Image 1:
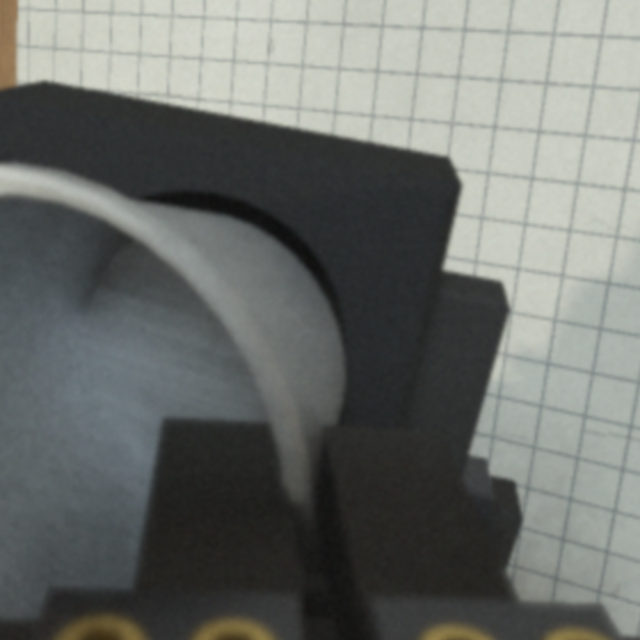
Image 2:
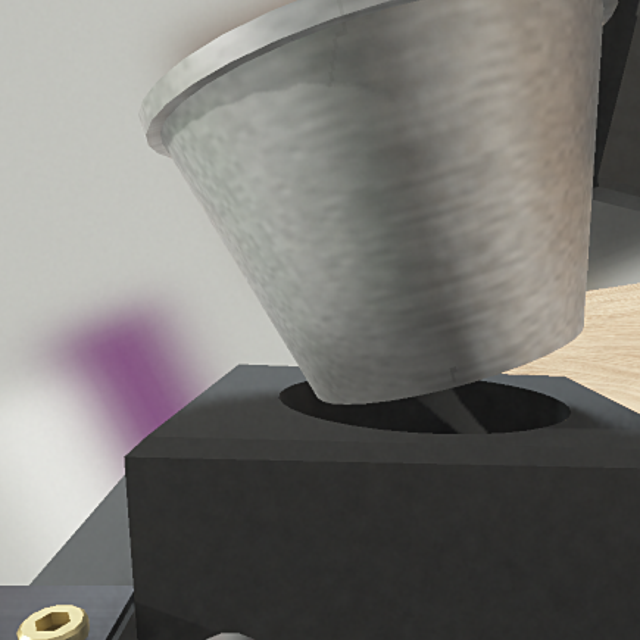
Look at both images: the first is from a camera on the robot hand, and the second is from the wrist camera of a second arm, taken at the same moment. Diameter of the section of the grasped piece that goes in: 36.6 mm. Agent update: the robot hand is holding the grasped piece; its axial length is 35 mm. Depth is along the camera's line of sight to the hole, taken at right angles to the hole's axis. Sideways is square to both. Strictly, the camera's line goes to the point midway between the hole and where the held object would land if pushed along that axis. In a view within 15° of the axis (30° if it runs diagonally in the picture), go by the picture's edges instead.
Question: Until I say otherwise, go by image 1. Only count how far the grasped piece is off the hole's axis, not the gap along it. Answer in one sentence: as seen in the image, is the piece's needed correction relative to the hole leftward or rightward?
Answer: Its needed correction is leftward.

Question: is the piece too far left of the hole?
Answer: no

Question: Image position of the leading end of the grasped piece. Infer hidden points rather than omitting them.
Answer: (208, 358)

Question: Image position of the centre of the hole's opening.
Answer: (195, 340)

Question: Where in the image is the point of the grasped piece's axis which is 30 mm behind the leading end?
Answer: (63, 446)

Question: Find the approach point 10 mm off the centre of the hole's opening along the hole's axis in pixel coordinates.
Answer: (180, 366)

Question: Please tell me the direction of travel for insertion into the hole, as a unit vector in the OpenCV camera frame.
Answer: [0.07, -0.35, 0.93]

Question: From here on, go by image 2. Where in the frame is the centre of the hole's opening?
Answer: (424, 397)

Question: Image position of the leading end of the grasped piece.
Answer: (446, 356)

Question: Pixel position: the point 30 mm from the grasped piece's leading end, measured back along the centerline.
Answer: (386, 120)

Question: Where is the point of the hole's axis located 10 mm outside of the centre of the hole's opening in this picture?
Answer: (428, 324)

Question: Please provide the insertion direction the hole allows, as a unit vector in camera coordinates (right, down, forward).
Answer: [-0.05, 0.97, 0.26]

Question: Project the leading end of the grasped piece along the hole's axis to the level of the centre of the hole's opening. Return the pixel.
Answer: (443, 398)

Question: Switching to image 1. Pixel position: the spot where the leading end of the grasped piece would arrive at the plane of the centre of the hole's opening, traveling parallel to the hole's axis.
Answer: (215, 343)
